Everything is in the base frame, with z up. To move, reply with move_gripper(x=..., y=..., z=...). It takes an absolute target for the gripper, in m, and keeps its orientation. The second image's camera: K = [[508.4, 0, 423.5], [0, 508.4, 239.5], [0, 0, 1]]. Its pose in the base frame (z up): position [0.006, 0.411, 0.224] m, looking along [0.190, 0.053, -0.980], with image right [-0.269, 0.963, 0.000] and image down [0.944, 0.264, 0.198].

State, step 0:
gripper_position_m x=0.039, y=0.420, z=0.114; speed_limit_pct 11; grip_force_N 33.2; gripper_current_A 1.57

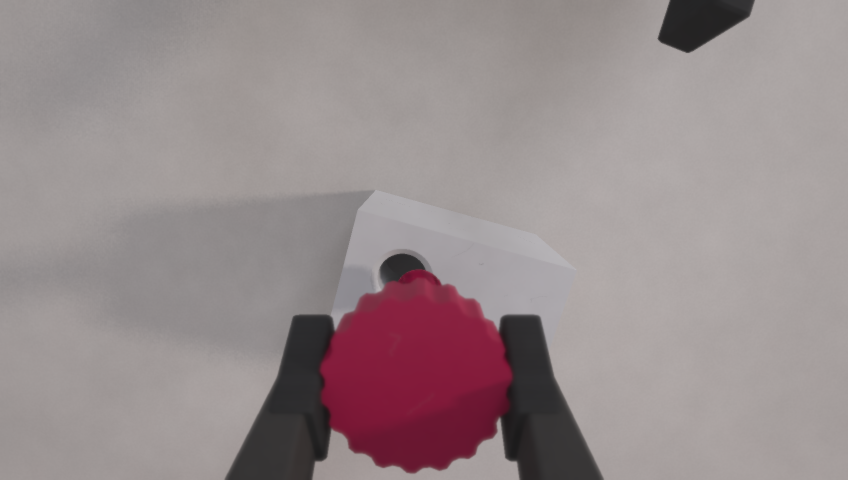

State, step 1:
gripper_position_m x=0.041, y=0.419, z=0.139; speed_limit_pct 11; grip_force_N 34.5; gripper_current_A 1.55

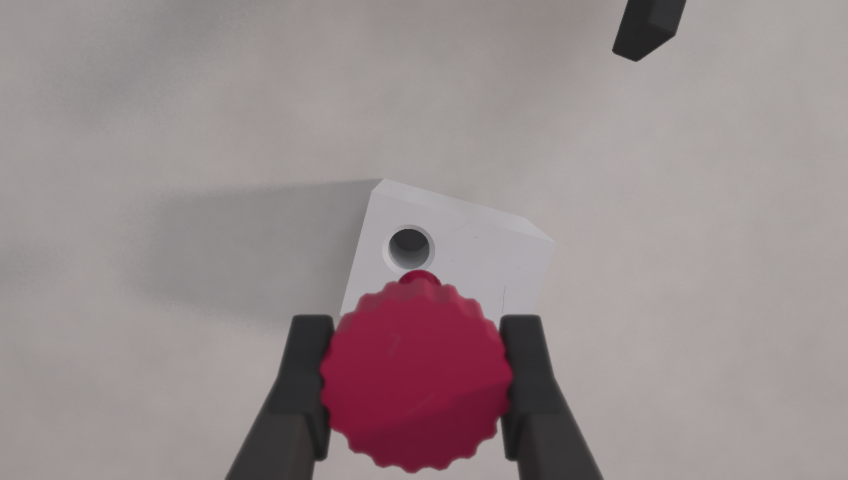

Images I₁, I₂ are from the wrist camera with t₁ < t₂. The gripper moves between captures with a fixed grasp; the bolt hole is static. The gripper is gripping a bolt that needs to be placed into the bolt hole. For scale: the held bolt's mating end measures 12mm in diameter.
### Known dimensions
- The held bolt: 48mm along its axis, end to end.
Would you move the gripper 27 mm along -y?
move_gripper(x=0.041, y=0.392, z=0.139)
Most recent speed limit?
11%
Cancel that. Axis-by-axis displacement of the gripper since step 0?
x=0.002, y=-0.001, z=0.025
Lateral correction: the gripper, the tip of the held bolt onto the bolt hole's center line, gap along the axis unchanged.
move_gripper(x=0.039, y=0.415, z=0.139)
